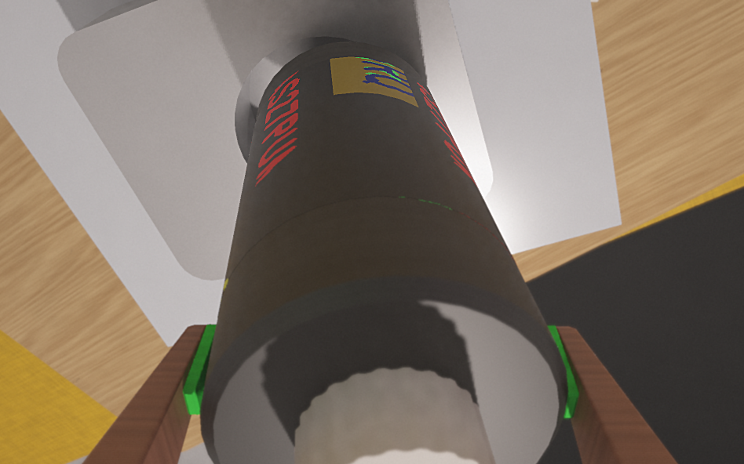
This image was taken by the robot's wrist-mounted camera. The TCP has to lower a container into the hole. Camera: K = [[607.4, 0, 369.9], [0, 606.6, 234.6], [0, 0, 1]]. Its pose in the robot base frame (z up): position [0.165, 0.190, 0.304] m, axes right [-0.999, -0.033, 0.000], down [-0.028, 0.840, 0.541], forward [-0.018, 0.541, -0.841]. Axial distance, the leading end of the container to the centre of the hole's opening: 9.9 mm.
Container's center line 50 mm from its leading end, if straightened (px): (339, 226)

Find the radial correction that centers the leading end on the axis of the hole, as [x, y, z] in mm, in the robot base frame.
[6.0, 4.4, 0.0]
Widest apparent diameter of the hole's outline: 186 px
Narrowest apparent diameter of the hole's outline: 172 px
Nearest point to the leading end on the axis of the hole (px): (325, 144)
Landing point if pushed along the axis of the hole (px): (348, 117)

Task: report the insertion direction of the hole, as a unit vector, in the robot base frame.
[0.00, 0.00, -1.00]
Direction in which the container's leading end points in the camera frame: [-0.09, -0.54, 0.84]

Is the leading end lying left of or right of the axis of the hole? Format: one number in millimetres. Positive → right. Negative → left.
5.5

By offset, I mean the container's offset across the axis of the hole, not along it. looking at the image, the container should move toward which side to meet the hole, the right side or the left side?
the left side
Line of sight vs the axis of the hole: 23 degrees
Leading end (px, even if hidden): (347, 130)

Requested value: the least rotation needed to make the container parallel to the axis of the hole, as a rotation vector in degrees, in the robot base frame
[0, 5, 0]

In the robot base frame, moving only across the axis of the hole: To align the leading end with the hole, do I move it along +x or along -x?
+x

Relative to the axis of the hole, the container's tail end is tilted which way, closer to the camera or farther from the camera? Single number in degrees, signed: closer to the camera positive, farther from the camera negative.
1
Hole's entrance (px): (327, 130)

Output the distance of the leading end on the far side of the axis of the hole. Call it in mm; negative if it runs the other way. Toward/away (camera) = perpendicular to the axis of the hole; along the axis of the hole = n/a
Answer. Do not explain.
-5.0

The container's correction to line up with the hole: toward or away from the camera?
Away

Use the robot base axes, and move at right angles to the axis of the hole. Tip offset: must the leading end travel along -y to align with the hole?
No
